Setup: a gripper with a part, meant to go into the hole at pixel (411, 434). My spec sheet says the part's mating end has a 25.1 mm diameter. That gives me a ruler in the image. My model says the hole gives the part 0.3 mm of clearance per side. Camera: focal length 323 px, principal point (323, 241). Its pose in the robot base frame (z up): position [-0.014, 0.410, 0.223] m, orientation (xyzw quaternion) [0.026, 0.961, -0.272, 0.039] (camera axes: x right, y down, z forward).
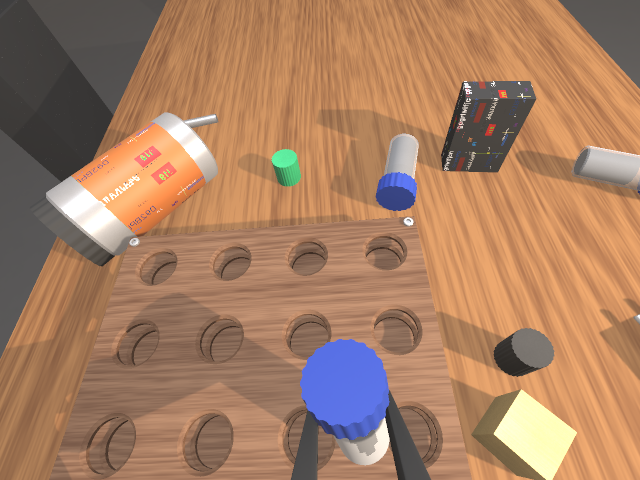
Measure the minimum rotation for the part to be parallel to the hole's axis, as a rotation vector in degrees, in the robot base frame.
[-16, -6, 0]

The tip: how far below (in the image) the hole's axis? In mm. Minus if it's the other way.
1

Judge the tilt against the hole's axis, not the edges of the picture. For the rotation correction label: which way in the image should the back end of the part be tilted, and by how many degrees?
Right, 7°

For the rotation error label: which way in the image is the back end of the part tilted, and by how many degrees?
Left, 7°

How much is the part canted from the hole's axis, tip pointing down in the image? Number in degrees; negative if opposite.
16

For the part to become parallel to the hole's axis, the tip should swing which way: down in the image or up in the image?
Up

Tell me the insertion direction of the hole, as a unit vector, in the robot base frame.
[0.00, 0.00, -1.00]

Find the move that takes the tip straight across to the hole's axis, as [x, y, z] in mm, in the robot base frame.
[-23.9, 0.1, 0.0]

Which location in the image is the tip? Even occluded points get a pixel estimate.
(363, 435)

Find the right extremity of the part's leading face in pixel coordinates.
(386, 434)

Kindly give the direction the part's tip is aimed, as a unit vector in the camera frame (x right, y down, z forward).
[0.20, 0.72, 0.66]

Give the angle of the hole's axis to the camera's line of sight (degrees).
8 deg

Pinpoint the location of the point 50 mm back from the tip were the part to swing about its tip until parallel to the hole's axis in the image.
(366, 433)

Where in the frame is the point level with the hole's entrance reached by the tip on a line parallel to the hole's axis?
(363, 435)
